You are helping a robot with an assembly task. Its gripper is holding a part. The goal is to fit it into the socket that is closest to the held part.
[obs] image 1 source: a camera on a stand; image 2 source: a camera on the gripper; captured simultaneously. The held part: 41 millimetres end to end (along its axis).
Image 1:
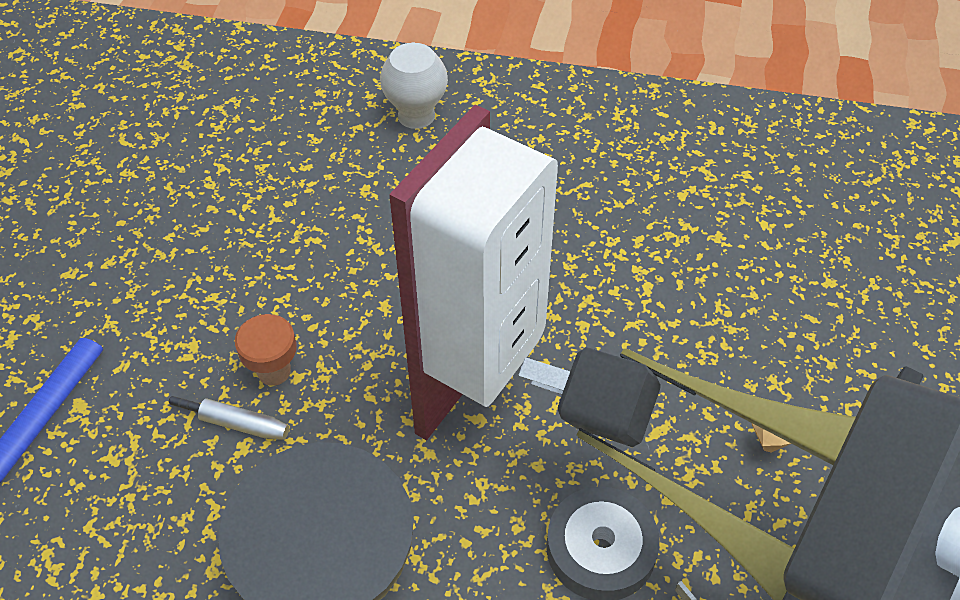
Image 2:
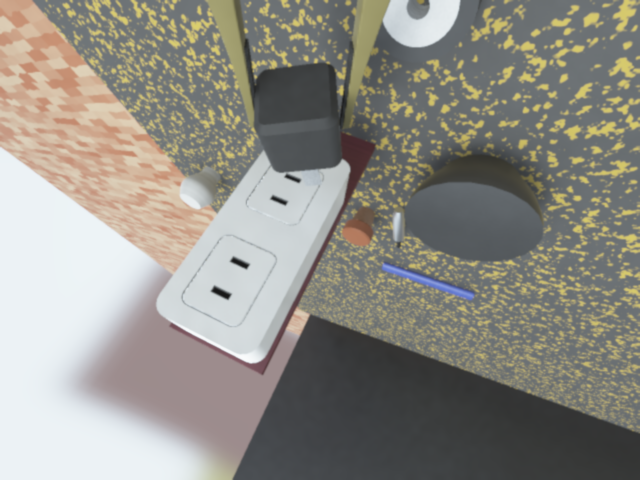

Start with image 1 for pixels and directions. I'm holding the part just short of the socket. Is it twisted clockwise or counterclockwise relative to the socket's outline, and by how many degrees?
Counterclockwise, 26 degrees.

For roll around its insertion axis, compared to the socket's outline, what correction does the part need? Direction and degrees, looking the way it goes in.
Clockwise 26°

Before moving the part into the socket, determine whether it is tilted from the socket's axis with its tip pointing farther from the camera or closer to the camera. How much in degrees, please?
Farther, 7°

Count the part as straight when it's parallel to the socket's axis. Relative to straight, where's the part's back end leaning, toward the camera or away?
It's leaning toward the camera.

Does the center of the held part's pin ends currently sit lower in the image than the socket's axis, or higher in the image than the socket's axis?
Lower

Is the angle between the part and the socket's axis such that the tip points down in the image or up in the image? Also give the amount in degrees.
Down, 10°
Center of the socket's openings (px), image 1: (518, 327)
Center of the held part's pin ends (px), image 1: (528, 371)
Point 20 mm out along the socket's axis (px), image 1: (570, 354)
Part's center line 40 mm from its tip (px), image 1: (641, 407)
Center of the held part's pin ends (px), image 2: (312, 170)
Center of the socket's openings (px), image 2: (286, 189)
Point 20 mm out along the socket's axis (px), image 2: (283, 156)
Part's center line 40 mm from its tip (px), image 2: (294, 95)
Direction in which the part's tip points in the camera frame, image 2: [0.12, 0.34, 0.93]
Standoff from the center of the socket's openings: 9.5 mm
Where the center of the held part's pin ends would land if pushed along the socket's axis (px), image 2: (312, 184)
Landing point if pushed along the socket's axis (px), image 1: (503, 357)

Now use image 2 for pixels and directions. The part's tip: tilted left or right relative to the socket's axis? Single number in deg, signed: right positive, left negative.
9
